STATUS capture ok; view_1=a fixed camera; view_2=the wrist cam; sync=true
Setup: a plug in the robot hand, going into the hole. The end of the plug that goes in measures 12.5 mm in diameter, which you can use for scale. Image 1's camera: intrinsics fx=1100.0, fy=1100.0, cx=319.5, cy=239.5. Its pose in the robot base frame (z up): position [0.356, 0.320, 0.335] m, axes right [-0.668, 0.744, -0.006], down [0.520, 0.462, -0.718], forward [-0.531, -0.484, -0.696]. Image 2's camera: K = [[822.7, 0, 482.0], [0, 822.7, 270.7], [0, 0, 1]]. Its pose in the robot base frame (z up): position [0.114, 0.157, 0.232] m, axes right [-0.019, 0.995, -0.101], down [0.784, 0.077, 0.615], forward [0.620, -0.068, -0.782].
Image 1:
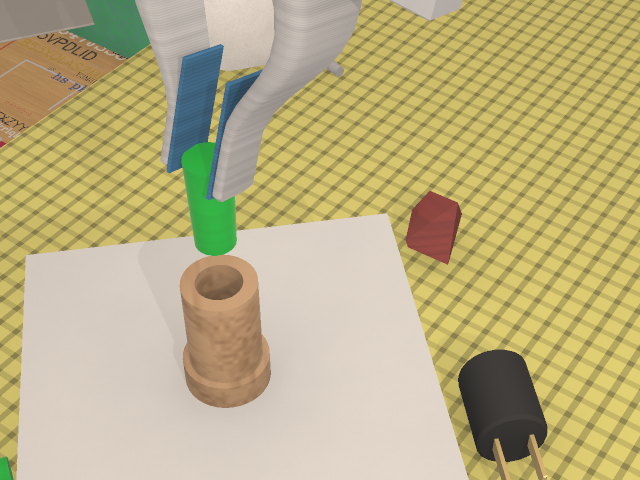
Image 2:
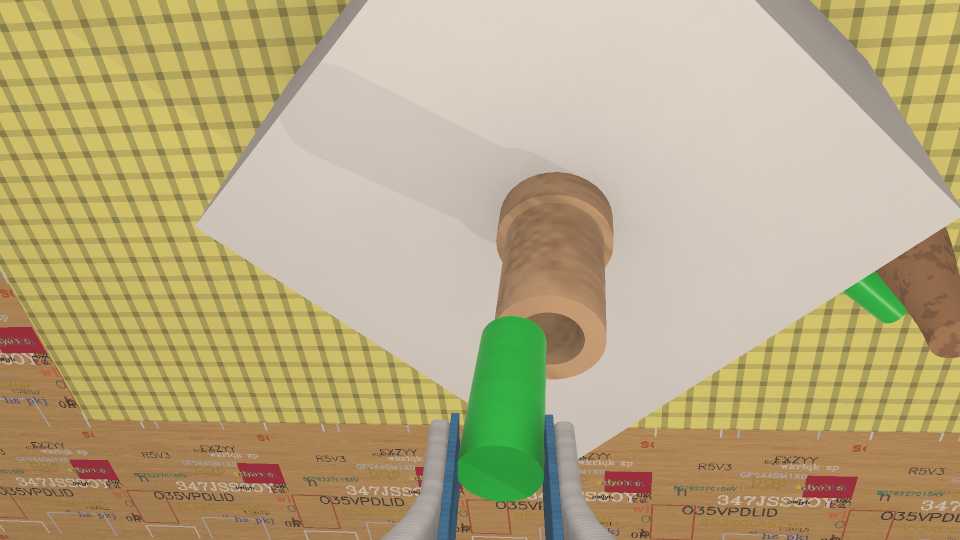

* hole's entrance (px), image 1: x=218, y=282
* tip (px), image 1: x=215, y=240
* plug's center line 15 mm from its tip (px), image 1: x=211, y=200
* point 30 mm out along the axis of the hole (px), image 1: x=210, y=200
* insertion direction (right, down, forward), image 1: [0.01, 0.72, 0.70]
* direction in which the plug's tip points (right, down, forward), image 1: [0.01, 0.72, 0.70]
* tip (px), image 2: x=513, y=340
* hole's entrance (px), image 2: x=549, y=339
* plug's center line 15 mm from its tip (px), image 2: x=507, y=403
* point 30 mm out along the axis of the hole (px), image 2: x=542, y=466
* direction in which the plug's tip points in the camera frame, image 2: [0.10, -0.62, 0.78]
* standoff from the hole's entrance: 7.4 mm
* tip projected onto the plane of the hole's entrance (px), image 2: x=516, y=313
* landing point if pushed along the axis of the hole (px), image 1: x=217, y=259
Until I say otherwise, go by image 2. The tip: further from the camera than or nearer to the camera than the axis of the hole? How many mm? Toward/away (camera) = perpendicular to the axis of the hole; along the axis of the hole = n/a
5.8 mm nearer
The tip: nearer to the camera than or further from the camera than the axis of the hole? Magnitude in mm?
5.8 mm nearer
